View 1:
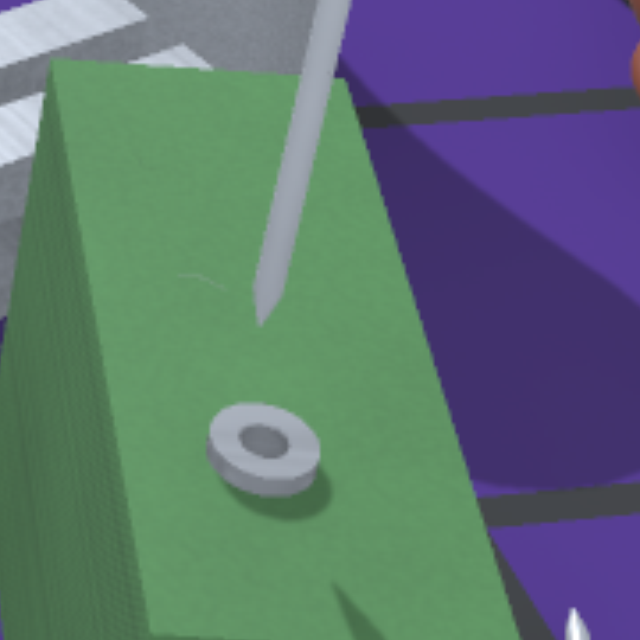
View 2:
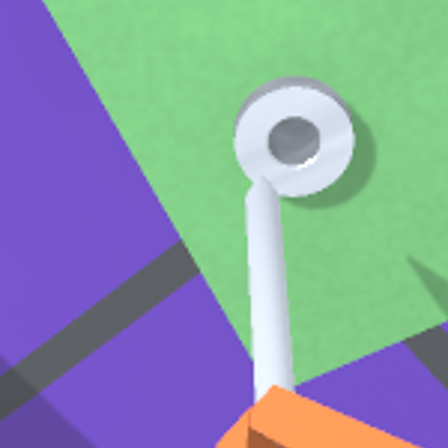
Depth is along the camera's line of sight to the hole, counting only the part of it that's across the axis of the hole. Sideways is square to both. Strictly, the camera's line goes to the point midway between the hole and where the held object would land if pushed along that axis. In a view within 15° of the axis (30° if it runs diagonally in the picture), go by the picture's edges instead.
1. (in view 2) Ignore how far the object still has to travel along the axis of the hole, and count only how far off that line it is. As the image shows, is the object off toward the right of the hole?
No

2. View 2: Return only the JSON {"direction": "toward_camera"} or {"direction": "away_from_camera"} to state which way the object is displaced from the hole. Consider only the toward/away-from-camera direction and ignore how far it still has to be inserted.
{"direction": "toward_camera"}
